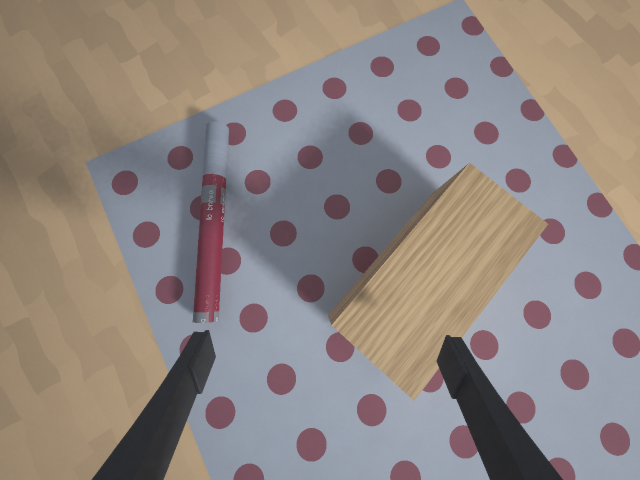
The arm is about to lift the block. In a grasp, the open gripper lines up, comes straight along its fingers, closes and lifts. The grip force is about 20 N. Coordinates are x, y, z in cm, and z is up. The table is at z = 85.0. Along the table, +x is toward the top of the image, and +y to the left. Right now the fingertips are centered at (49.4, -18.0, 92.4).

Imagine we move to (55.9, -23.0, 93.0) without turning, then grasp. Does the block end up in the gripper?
No
